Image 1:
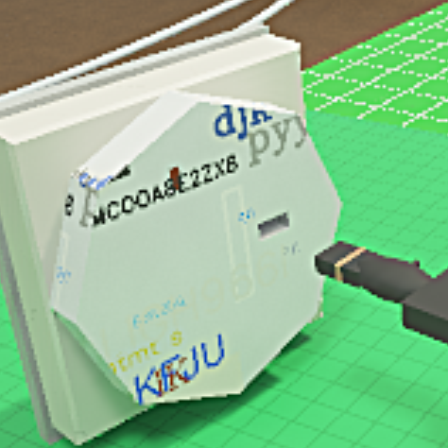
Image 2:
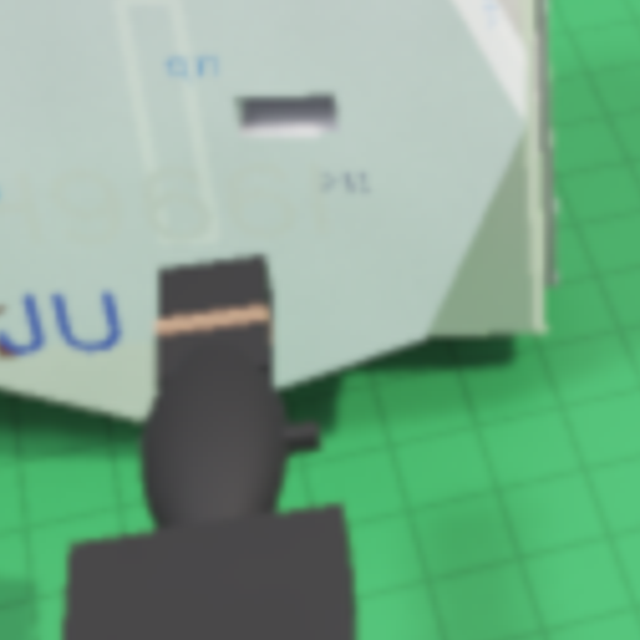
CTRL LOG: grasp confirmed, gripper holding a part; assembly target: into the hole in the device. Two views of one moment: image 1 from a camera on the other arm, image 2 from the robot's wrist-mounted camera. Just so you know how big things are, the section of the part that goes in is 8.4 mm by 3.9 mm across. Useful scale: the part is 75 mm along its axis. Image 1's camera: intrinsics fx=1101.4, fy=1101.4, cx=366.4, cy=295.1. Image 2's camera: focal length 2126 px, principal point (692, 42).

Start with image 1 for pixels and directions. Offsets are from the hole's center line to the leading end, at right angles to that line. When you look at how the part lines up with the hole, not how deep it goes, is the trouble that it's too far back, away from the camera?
No
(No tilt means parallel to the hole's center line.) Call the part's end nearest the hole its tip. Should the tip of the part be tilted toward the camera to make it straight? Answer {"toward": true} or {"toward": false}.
{"toward": false}
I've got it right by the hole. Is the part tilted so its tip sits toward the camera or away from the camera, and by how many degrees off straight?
Tip toward the camera, 5°
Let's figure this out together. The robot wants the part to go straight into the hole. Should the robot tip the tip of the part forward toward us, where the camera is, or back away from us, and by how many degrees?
Back away from us, 5 degrees.
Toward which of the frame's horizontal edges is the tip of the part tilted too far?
Toward the bottom edge
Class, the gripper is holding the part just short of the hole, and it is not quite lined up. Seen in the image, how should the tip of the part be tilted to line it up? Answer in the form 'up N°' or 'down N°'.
up 4°
